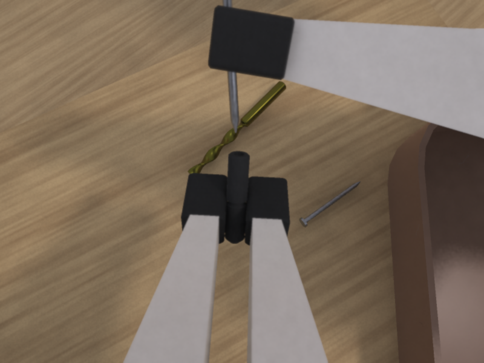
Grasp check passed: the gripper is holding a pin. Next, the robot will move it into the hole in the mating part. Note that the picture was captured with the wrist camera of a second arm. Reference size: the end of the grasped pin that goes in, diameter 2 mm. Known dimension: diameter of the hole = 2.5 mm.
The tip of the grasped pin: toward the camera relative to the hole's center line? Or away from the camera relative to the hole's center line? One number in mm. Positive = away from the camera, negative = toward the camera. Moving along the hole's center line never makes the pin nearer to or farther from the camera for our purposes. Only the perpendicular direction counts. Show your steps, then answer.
Tip at [235, 132], hole at [239, 153]
Gap along the axis ≈ 5.2 mm
Pushed straight in, it lands at [234, 154]
Its miss has a component of 0.4 px toward the camera
Scale that way ≈ 1.4 px/mm
Offset = 0.4 / 1.4 = 0.3 mm
Answer: -0.3
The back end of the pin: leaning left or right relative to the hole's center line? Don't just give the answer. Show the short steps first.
Tip at [235, 132]
20 mm back along its center line: [229, 41]
If it were straight, that would be at [240, 40]
The difference has a component of 10.3 px left
At about 4.77 px/mm, that's 10.3 / 4.77 = 2.2 mm
Its back end leans asin(2.2 / 20) = 6° that way, so its tip points right
Answer: left
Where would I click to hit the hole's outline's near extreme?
[239, 155]
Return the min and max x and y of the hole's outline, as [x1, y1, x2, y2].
[233, 152, 244, 155]
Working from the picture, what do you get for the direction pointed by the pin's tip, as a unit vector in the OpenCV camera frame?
[0.05, 0.91, 0.41]
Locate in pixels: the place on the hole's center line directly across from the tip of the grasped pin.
[240, 132]
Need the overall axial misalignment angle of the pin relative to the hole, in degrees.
6 degrees
